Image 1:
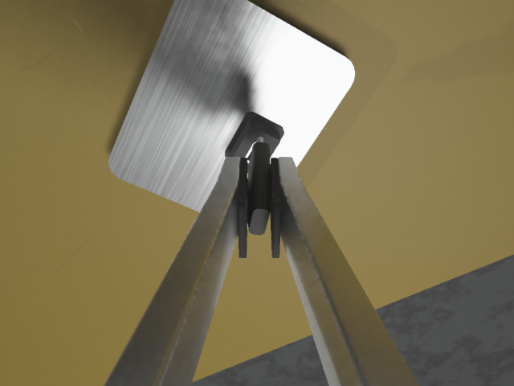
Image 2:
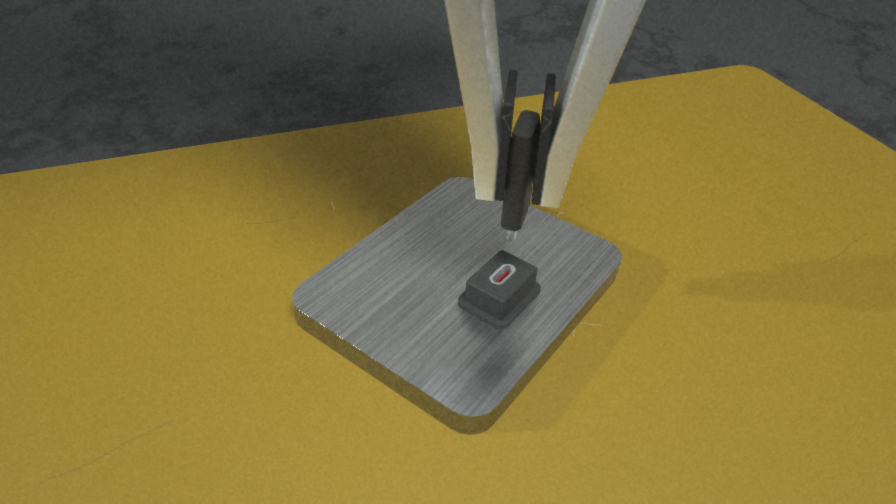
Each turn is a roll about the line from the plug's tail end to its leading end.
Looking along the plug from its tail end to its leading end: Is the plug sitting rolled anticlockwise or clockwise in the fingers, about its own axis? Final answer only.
clockwise
